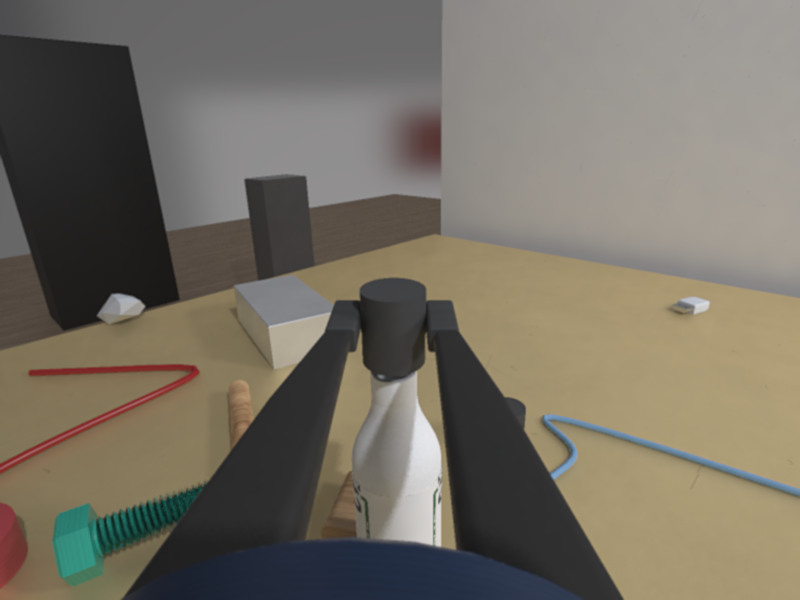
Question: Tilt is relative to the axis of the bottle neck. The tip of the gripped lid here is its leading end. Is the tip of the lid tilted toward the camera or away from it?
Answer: away

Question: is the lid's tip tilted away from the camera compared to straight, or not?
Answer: yes

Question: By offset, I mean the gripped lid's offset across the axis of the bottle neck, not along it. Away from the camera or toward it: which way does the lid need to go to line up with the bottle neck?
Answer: away
